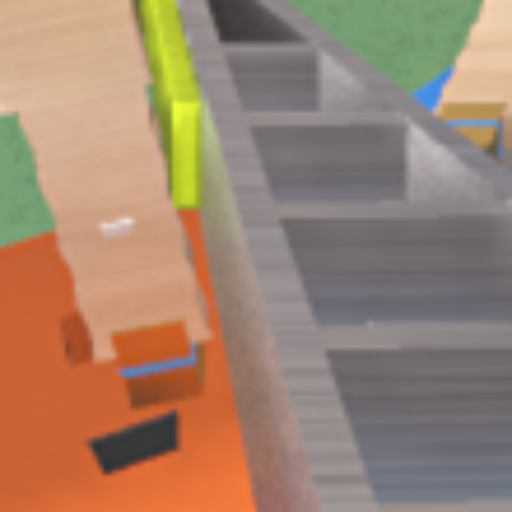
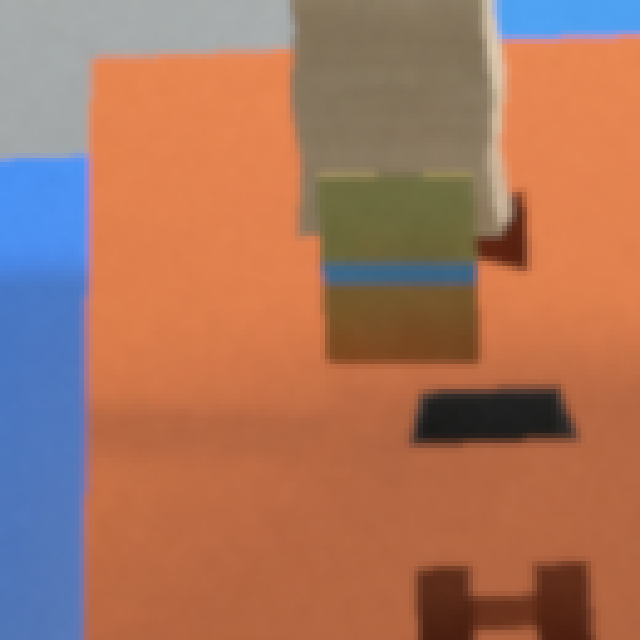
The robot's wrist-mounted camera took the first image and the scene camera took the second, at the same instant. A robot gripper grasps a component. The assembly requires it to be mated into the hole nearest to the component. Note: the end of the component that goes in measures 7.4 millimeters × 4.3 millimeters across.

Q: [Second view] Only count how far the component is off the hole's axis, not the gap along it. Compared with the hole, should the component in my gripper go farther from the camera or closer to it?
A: It should go farther from the camera.

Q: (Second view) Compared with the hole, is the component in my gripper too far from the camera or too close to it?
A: It's too close to the camera.

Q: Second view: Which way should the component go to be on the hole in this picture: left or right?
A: right

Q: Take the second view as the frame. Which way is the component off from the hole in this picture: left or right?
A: left

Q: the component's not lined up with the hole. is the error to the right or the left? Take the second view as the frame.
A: to the left

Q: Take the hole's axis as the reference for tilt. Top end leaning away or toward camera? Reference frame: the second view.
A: away

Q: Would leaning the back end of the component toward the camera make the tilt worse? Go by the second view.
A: No
